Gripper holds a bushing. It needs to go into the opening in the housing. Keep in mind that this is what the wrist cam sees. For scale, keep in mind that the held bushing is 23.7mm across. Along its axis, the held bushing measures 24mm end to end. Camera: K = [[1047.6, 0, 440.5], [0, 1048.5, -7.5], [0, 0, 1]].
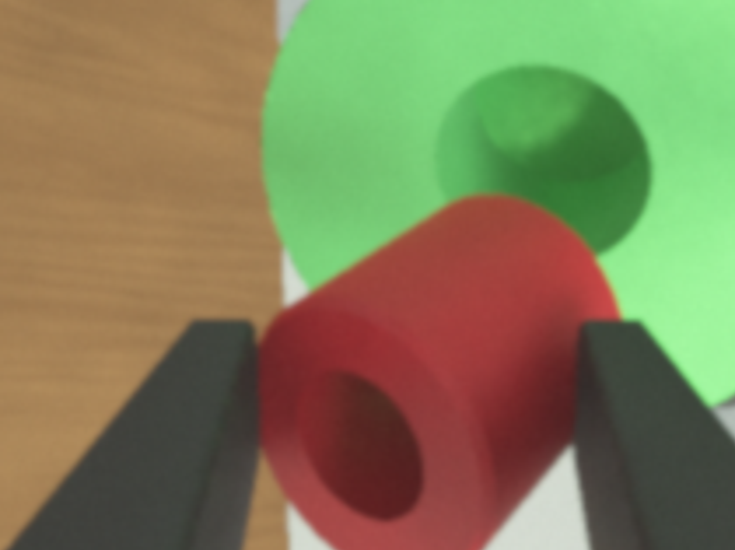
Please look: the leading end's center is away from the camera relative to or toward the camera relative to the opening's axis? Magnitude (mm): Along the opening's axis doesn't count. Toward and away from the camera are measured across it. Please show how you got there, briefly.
Leading end at [510, 312], opening at [540, 168]
Gap along the axis ≈ 20.1 mm
Pushed straight in, it lands at [542, 214]
Its miss has a component of 42.8 px away from the camera
Scale that way ≈ 7.94 px/mm
Offset = 42.8 / 7.94 = 5.4 mm
Final answer: Away, 5.4 mm
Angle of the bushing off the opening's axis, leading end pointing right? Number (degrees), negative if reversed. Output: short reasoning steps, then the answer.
Leading end at [510, 312]
20 mm back along its center line: [386, 421]
If it were straight, that would be at [464, 455]
The difference has a component of 85.6 px left
At about 12.81 px/mm, that's 85.6 / 12.81 = 6.7 mm
Its tail end leans asin(6.7 / 20) = 20° that way, so its leading end points right
Final answer: +20
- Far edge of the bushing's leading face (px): [479, 406]
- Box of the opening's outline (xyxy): [434, 65, 652, 266]
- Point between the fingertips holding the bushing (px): [417, 381]
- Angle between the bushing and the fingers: 35°
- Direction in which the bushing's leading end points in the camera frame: [0.55, -0.18, 0.81]
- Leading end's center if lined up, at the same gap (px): [508, 259]
